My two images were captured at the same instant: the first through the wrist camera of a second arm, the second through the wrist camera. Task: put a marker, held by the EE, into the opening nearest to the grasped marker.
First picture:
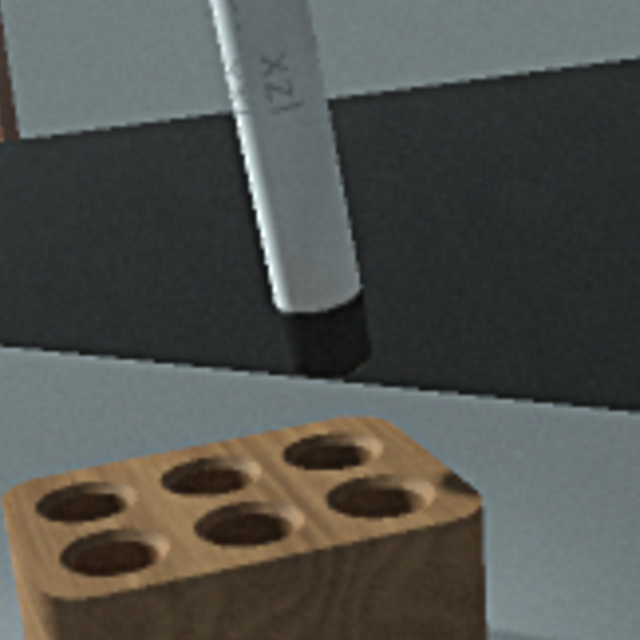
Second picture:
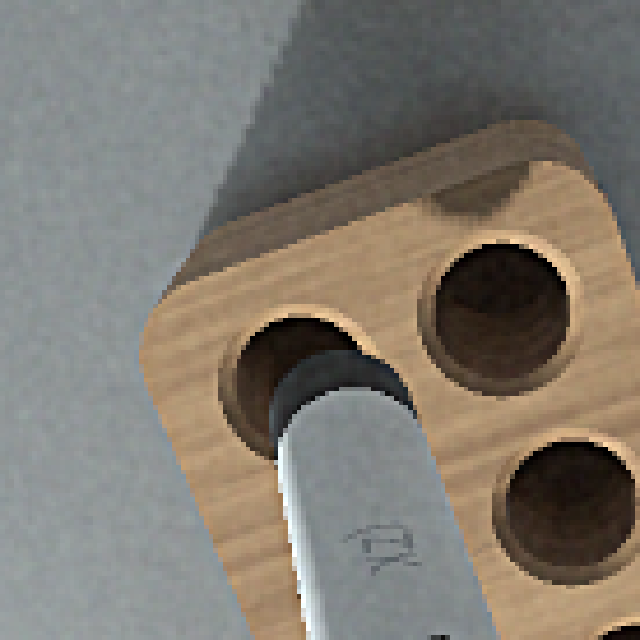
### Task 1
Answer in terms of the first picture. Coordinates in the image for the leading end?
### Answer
(331, 362)
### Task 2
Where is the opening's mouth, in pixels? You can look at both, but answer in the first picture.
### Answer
(332, 451)
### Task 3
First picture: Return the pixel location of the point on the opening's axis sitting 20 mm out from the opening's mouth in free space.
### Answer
(324, 344)
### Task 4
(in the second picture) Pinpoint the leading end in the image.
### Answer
(340, 415)
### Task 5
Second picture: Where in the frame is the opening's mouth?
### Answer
(301, 386)
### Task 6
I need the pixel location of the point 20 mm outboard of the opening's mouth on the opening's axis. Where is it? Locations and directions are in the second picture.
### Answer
(289, 430)
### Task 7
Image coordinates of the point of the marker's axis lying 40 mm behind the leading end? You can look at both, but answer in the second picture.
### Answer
(384, 574)
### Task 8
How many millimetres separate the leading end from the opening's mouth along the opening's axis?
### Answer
18.2 mm
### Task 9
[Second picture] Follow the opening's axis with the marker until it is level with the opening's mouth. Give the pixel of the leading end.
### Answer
(348, 376)
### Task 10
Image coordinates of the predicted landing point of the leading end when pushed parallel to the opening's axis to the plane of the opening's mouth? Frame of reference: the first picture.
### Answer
(338, 461)
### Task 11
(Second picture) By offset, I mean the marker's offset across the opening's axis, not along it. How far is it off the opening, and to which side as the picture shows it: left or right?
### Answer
4.9 mm to the right
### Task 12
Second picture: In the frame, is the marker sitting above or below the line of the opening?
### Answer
Above
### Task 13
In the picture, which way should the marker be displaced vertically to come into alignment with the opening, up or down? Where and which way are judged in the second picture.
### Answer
Down
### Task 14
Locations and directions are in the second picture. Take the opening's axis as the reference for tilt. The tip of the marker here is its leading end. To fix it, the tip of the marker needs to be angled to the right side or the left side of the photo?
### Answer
It needs to be angled to the right side.
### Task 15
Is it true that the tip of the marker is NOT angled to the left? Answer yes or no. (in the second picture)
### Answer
no
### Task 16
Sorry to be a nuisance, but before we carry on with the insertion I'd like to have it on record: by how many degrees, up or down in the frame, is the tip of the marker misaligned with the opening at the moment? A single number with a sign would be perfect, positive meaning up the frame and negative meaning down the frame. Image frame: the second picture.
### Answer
+6.1°
